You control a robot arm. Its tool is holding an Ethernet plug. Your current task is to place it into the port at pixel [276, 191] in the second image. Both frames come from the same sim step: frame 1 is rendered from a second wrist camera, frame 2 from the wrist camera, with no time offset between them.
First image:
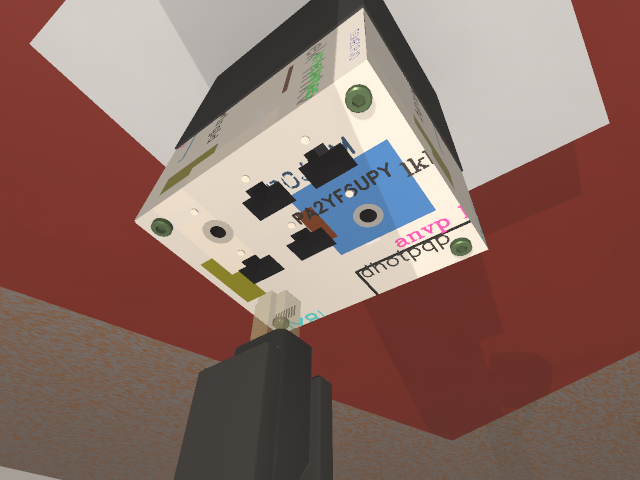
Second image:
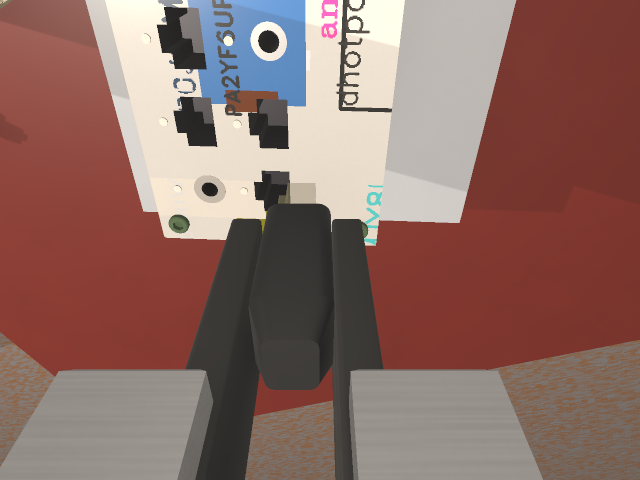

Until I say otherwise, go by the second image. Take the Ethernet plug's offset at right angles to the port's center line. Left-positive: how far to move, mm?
7.0 mm

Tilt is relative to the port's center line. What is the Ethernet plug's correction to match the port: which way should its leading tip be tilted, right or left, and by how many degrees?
Right, 2.0 degrees

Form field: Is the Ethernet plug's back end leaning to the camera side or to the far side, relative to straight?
The back end leans 2.0° to the camera side.

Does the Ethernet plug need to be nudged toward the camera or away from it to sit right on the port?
Away from it

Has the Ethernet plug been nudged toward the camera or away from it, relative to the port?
Toward it

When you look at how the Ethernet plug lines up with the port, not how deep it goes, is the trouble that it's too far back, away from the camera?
No
